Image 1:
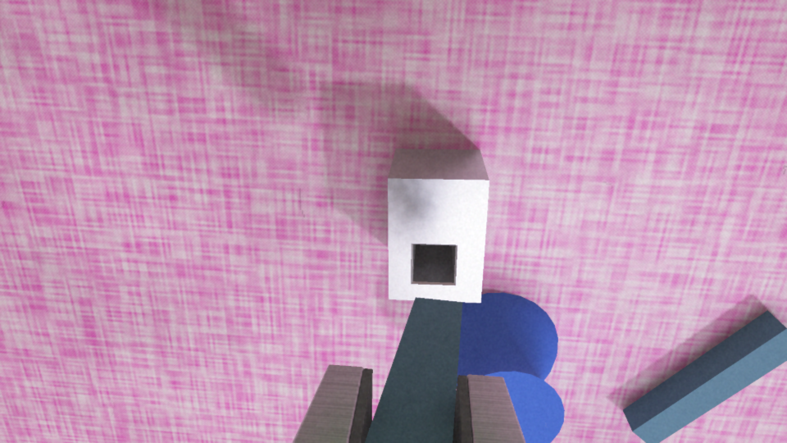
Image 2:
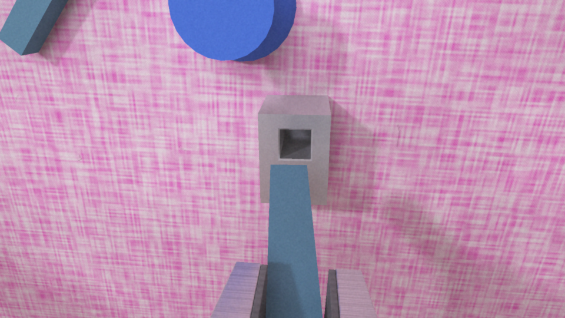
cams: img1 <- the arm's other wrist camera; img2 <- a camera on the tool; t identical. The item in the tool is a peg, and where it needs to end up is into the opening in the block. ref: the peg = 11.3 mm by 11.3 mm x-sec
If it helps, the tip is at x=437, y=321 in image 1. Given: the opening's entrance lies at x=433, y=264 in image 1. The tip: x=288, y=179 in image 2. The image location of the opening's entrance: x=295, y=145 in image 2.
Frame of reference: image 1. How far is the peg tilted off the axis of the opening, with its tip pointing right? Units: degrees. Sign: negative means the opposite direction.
+4
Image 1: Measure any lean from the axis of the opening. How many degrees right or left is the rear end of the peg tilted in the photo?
4° left.
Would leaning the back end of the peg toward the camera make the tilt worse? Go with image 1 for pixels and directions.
Yes
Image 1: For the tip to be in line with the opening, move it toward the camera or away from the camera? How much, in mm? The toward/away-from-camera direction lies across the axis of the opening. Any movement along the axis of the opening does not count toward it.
away, 0.2 mm
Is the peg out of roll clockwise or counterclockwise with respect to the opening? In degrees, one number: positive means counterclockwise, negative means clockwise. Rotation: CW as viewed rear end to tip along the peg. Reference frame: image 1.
-2
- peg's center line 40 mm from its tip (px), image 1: x=420, y=408
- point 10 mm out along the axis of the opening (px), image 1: x=433, y=281
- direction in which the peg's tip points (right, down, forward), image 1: [0.15, -0.18, 0.97]
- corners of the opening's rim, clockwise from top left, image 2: x=279, y=129, x=311, y=130, x=310, y=159, x=279, y=159
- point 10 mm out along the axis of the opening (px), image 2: x=294, y=154
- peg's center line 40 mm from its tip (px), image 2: x=291, y=286
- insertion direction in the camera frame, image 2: [0.07, -0.39, 0.92]
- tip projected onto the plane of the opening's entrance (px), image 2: x=292, y=145
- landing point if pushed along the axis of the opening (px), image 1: x=437, y=264
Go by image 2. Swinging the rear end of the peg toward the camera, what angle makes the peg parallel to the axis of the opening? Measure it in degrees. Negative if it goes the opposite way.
+12
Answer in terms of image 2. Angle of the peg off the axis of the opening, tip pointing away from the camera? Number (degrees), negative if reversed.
-12
